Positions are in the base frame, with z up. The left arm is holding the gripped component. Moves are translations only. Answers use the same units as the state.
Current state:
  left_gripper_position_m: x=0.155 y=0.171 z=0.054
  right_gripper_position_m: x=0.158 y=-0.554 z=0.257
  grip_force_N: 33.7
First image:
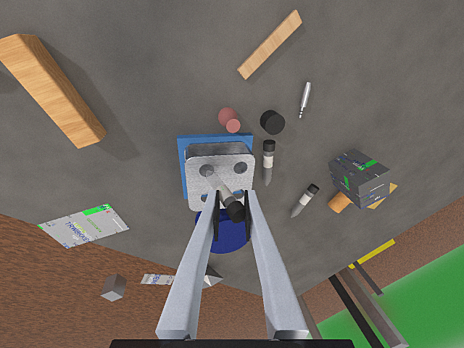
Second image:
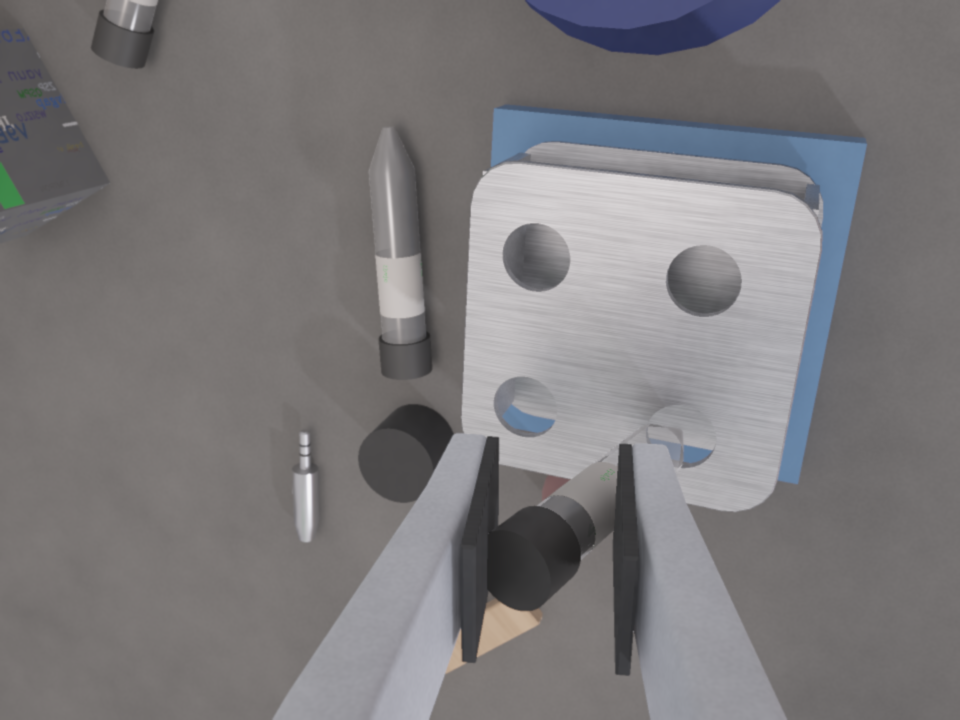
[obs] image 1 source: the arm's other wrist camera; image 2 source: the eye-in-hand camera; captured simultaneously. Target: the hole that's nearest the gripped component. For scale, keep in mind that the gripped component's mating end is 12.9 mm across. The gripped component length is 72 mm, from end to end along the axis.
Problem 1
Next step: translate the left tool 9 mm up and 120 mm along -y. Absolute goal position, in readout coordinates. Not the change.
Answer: x=0.155 y=0.051 z=0.063
